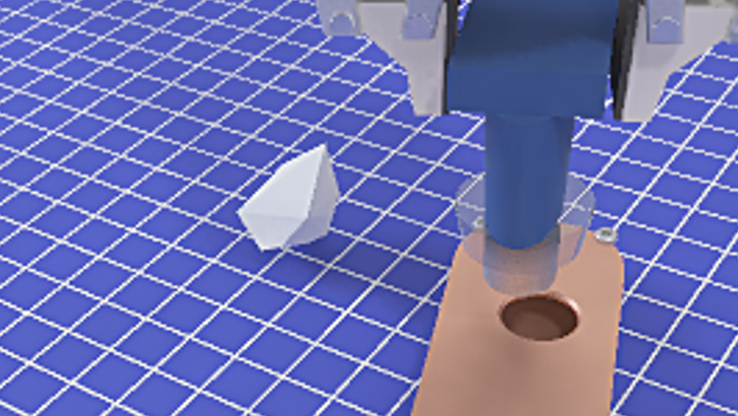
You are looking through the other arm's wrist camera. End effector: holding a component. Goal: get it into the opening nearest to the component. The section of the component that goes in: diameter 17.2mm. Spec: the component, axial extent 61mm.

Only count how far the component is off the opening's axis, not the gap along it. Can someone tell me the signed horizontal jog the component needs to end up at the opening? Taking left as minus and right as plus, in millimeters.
+6 mm

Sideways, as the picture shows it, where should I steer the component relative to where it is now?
Further right
